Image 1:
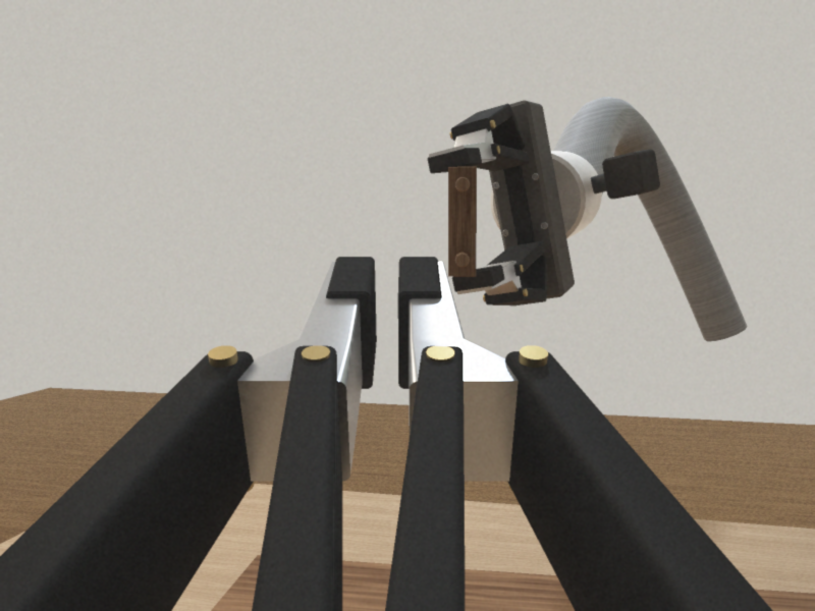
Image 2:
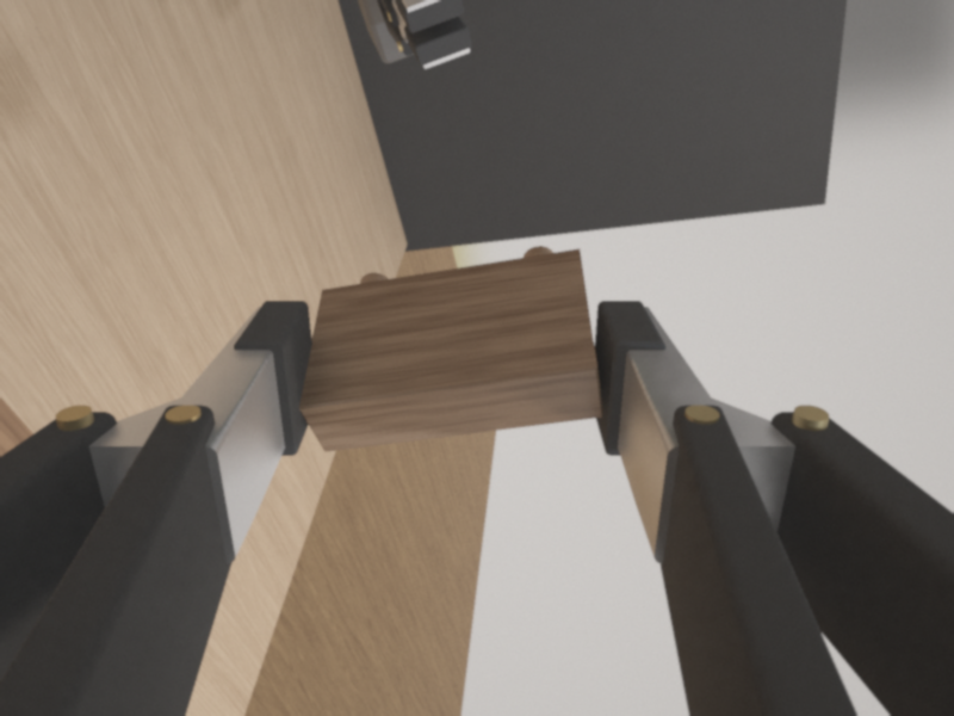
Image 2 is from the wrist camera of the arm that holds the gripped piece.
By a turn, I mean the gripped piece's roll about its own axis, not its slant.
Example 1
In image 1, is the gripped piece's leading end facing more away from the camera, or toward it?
Toward
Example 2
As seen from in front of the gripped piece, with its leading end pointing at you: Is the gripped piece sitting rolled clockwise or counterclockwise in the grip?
Clockwise
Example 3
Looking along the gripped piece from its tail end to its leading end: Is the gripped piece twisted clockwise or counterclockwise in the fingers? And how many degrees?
12 degrees counterclockwise
